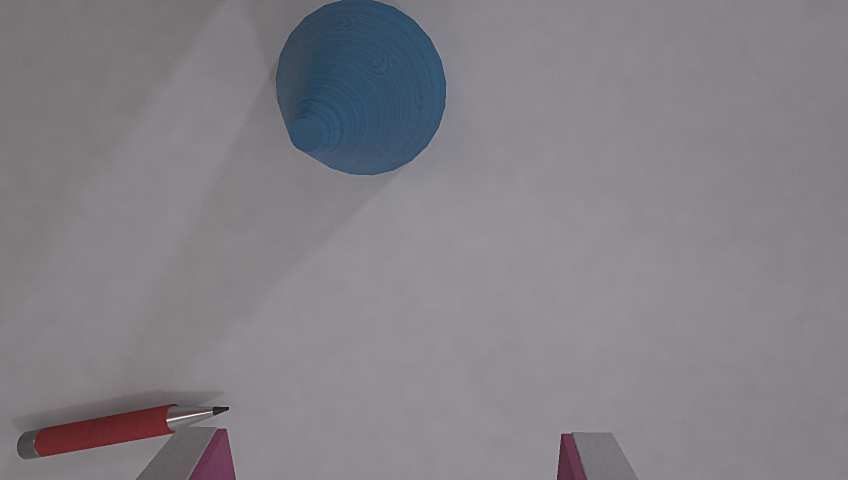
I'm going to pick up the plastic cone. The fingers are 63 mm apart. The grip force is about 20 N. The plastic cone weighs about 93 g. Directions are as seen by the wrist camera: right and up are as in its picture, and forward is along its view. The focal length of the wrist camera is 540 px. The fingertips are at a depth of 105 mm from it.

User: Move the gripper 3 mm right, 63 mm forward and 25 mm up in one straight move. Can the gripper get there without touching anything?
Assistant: Yes

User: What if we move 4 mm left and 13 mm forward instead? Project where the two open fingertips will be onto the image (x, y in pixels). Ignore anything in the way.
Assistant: (236, 438) and (525, 442)

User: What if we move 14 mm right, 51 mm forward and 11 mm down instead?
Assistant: (345, 426) and (563, 429)

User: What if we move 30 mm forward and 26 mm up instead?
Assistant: (275, 308) and (527, 309)

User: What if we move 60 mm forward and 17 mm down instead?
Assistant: (302, 439) and (508, 442)

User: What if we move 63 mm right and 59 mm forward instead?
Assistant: (508, 382) and (718, 385)

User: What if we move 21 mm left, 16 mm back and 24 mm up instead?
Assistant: (74, 355) and (452, 358)
